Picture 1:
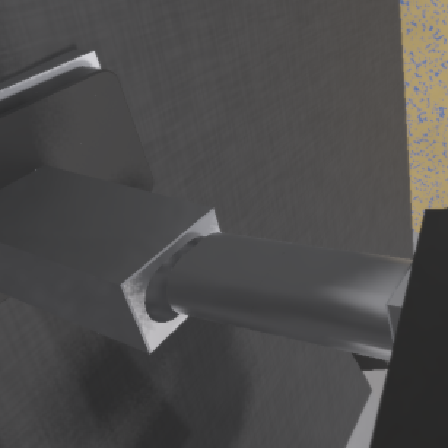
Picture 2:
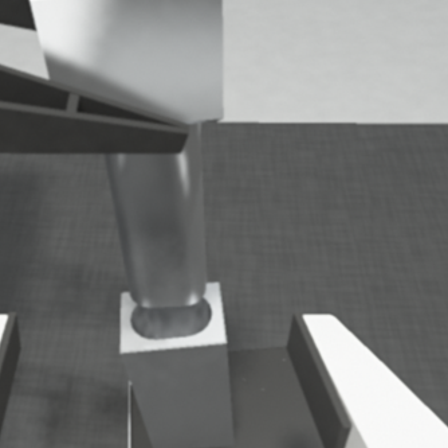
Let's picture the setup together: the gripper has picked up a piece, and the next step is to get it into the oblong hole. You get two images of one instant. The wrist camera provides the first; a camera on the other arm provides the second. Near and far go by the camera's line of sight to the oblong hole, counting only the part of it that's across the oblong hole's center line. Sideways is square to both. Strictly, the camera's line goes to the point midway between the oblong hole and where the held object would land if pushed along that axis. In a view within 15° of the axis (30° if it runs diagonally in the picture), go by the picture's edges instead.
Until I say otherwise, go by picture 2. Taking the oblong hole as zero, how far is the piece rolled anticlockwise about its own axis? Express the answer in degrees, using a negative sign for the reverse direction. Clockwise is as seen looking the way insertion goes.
-3
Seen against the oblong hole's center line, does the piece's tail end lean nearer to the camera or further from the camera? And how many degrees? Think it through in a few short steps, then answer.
Leading end at (167, 288)
50 mm back along its center line: (148, 114)
If it were straight, that would be at (136, 128)
The difference has a component of 12.3 px further from the camera
At about 2.88 px/mm, that's 12.3 / 2.88 = 4.3 mm
Its tail end leans asin(4.3 / 50) = 5° that way, so its leading end points nearer to the camera
Answer: 5° further
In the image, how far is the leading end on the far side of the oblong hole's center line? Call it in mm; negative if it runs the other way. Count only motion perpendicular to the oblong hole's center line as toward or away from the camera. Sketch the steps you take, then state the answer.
Picture 2: leading end at (167, 288), oblong hole at (170, 315)
Picture 1: leading end at (202, 271), oblong hole at (184, 278)
Let g be the gap along the axis, d the offset away from picture 2's camera, and s the offset to the right in picture 2
s ≈ 0.5 mm
In picture 2 it looks 7.3 mm out along the axis: 0.61 g + 0.79 d = 7.3
In picture 1 it looks 3.0 mm out along the axis: 0.76 g - 0.57 d + 0.33 s = 3.0
Solving: g = 6.8 mm, d = 4.0 mm
Answer: +4.0
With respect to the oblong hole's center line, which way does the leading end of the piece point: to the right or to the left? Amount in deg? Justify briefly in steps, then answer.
Leading end at (167, 288)
50 mm back along its center line: (148, 114)
If it were straight, that would be at (136, 128)
The difference has a component of 14.3 px to the right
At about 5.0 px/mm, that's 14.3 / 5.0 = 2.9 mm
Its tail end leans asin(2.9 / 50) = 3° that way, so its leading end points to the left
Answer: 3° left
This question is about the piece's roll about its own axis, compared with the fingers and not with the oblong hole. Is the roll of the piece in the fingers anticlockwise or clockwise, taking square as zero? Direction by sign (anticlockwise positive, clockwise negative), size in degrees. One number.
0
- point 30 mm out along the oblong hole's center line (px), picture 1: (290, 312)
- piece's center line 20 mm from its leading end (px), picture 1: (274, 285)
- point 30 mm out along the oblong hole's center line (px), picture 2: (155, 238)
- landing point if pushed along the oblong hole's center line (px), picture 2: (170, 304)
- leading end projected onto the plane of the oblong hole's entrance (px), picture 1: (179, 264)
